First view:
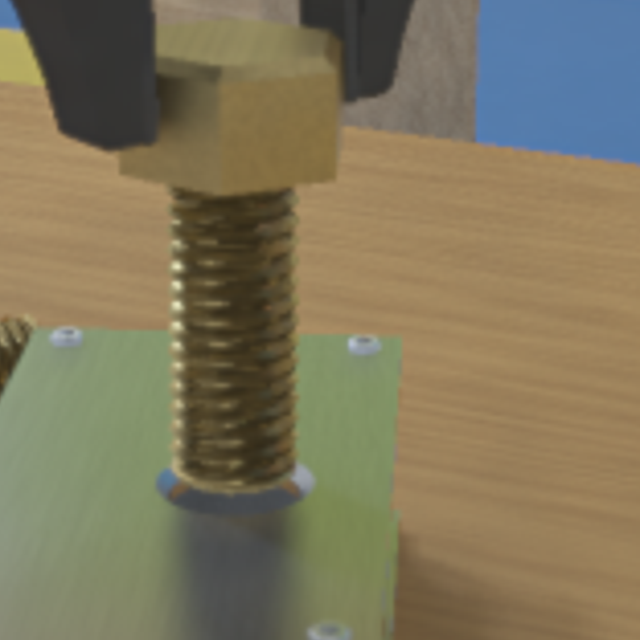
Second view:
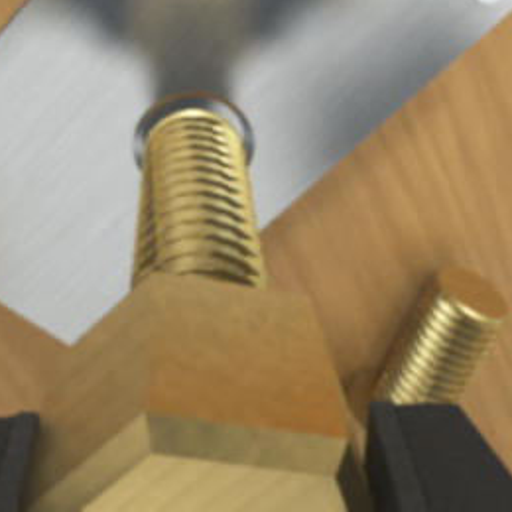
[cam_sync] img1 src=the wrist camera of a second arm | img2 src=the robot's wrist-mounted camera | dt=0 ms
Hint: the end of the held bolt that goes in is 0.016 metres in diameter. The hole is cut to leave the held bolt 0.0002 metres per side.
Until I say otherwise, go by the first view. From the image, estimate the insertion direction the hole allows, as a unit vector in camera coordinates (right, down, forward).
[-0.02, 0.93, 0.37]

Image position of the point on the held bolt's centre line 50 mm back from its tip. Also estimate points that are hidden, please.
(232, 77)

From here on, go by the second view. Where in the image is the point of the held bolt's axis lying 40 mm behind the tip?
(202, 385)

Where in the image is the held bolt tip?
(193, 151)

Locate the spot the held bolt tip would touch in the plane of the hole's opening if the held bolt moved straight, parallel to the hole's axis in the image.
(193, 145)

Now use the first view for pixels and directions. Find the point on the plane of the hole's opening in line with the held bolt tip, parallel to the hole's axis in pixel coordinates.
(234, 482)

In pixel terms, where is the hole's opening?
(235, 482)

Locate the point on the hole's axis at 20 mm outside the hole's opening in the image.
(233, 332)

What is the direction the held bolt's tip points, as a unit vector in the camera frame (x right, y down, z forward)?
[-0.02, 0.93, 0.37]

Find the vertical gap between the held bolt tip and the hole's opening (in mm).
1.6 mm

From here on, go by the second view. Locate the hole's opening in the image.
(193, 146)

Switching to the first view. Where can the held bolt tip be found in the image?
(234, 470)

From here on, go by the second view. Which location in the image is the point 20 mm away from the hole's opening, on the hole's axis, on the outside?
(195, 231)

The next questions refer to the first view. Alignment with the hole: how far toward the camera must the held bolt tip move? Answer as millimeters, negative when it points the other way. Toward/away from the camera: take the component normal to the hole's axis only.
0.0

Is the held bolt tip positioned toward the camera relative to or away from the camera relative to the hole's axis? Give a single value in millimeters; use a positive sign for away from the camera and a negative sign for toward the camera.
0.0
